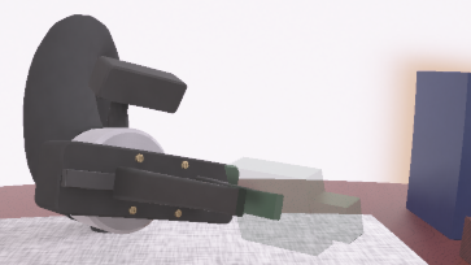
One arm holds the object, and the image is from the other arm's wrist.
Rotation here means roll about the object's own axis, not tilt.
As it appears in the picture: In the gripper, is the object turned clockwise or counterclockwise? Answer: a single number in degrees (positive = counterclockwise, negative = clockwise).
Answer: 29
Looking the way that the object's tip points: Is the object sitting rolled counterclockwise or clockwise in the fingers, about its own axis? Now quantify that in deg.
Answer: clockwise, 29°
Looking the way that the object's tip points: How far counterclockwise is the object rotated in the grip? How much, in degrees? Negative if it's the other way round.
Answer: -29
